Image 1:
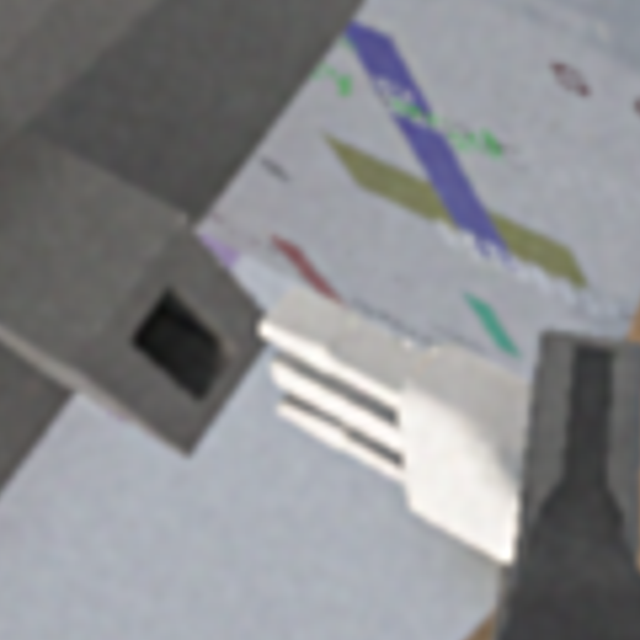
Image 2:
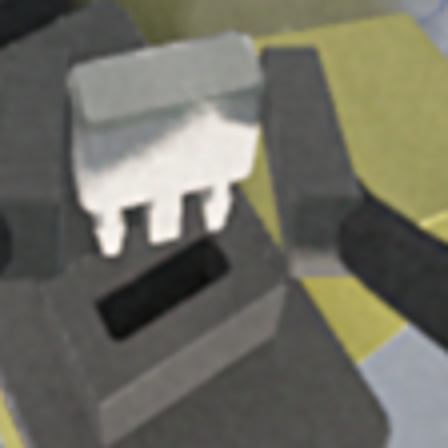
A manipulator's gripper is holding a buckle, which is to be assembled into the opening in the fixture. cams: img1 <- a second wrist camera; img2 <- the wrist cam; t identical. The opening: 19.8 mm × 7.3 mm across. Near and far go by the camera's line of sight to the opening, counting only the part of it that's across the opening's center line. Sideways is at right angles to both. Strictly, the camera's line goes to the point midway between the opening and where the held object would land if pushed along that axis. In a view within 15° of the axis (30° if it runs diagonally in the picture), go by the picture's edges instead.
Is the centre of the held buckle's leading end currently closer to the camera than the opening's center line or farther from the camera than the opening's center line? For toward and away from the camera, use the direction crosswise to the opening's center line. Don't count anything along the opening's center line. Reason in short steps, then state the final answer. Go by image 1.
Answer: Image 1: tip at (288, 349), opening at (186, 345)
Image 2: tip at (158, 220), opening at (162, 284)
Let g be the gap along the axis, d the offset away from image 1's camera, and s the offset downward in image 1
s ≈ -4.8 mm
In image 1 it looks 9.1 mm out along the axis: 0.86 g + 0.51 d + 0.01 s = 9.1
In image 2 it looks -0.9 mm across the axis (right is positive): 0.75 d + 0.66 s = -0.9
Solving: g = 8.8 mm, d = 3.0 mm
=> farther
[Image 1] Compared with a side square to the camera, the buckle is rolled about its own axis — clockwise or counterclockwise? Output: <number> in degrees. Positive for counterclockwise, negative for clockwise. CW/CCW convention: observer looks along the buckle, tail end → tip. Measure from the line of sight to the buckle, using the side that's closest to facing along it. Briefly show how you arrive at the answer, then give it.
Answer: Across its tip, its midline runs from (270, 370) to (305, 330)
Square to the camera, that would run from (273, 374) to (302, 325)
So it's rolled about 25° clockwise
=> -25
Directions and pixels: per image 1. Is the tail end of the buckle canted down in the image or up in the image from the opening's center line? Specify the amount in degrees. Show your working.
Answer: Tip at (288, 349)
20 mm back along its center line: (446, 436)
If it were straight, that would be at (443, 437)
The difference has a component of 3.0 px up in the image
At about 10.26 px/mm, that's 3.0 / 10.26 = 0.3 mm
Its tail end leans asin(0.3 / 20) = 1° that way, so its tip points down in the image
=> up, 1°
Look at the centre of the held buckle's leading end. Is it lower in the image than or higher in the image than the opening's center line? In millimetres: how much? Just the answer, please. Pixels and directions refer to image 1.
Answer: higher, 4.8 mm
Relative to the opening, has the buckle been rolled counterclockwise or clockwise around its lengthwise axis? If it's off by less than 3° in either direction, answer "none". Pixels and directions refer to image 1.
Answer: clockwise
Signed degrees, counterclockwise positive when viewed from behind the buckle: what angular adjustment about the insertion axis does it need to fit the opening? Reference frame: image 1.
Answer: +17
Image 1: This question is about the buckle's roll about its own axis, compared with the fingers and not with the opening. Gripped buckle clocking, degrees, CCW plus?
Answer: +13°
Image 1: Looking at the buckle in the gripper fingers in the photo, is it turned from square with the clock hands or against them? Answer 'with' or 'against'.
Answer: against
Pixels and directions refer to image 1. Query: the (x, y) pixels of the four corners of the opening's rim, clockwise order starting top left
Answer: (171, 279), (240, 349), (200, 406), (126, 341)
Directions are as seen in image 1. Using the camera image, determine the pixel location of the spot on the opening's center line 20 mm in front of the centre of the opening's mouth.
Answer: (337, 434)
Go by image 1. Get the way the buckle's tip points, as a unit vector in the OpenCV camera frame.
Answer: [-0.86, -0.38, 0.33]
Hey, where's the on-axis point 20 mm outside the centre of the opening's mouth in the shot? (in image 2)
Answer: (165, 230)
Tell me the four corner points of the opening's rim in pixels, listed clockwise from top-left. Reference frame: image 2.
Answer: (89, 298), (207, 225), (235, 270), (114, 347)
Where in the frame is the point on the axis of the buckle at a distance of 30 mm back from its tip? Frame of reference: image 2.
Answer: (165, 117)
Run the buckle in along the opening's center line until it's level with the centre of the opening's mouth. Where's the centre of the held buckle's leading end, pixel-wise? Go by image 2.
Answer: (158, 243)
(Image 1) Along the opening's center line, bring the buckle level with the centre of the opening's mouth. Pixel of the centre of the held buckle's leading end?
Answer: (223, 313)
